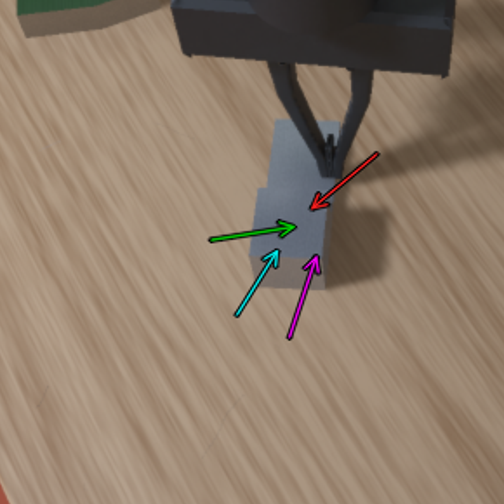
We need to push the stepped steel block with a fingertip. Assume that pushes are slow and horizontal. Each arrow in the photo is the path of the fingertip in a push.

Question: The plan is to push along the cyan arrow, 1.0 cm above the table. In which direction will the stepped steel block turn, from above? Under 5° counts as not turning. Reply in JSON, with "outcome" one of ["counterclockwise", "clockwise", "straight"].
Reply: {"outcome": "straight"}
